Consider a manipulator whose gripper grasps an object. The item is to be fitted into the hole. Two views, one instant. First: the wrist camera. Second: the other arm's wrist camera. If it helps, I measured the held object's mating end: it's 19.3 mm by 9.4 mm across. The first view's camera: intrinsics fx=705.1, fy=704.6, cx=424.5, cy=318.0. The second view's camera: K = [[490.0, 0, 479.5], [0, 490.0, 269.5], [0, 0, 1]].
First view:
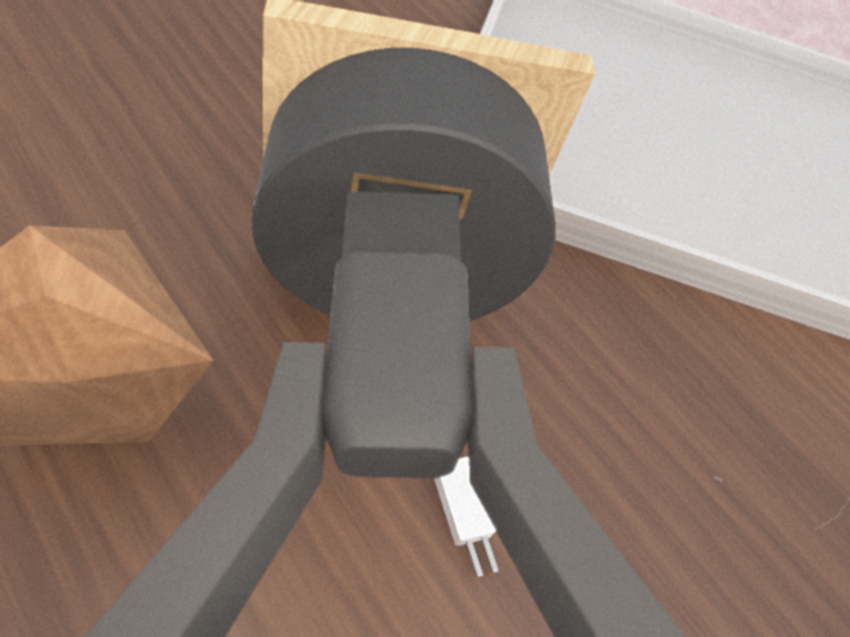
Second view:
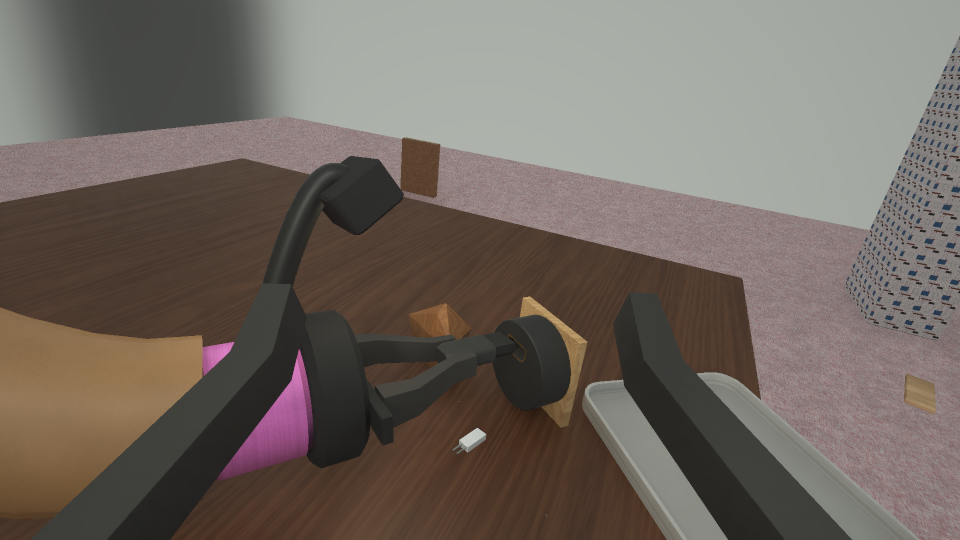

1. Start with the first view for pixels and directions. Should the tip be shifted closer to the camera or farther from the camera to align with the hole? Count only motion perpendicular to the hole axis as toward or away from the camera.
farther

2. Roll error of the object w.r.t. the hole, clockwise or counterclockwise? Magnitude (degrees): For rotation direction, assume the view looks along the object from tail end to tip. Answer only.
counterclockwise, 8°

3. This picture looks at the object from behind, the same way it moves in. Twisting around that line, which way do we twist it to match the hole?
Clockwise.
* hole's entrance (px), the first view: (408, 204)
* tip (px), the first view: (402, 211)
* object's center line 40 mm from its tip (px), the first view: (397, 407)
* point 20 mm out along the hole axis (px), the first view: (405, 286)
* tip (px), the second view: (507, 343)
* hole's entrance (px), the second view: (516, 349)
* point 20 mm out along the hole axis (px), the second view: (490, 355)
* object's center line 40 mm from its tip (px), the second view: (453, 355)
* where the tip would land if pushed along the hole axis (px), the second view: (515, 341)
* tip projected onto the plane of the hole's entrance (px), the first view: (403, 183)

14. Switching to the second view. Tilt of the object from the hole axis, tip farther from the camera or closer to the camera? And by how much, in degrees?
farther, 1°
